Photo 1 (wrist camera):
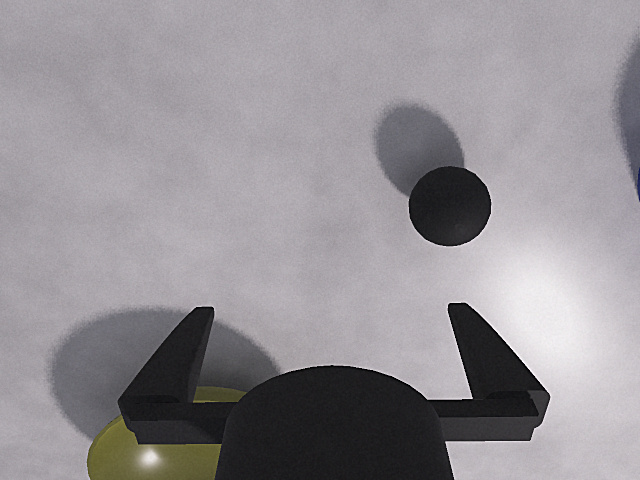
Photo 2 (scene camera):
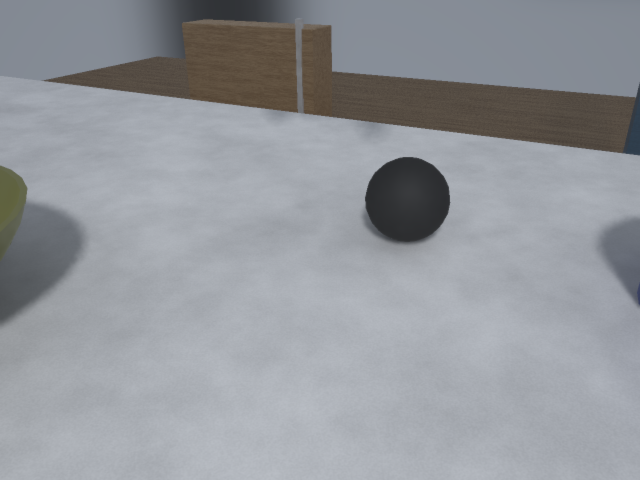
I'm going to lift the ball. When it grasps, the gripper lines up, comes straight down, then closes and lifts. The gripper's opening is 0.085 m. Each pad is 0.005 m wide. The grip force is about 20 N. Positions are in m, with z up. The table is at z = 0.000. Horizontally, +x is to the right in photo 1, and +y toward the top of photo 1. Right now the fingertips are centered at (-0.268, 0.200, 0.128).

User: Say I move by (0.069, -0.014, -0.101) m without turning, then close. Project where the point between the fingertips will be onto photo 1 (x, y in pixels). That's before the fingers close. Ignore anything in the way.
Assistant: (452, 211)

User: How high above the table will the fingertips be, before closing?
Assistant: 0.027 m

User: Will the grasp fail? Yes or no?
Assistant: No

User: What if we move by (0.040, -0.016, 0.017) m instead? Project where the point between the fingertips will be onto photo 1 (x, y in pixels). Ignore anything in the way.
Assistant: (445, 375)

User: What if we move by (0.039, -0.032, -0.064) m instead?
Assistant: (405, 276)

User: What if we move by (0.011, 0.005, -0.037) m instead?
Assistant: (356, 241)

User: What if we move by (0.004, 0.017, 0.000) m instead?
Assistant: (343, 271)
